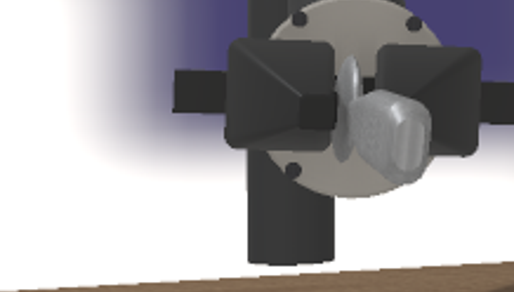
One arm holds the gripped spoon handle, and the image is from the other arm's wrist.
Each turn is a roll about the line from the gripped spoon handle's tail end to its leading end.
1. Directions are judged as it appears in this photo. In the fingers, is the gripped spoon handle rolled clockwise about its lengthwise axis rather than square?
yes
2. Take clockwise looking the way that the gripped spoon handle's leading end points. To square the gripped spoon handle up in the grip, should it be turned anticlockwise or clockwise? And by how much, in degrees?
4° clockwise
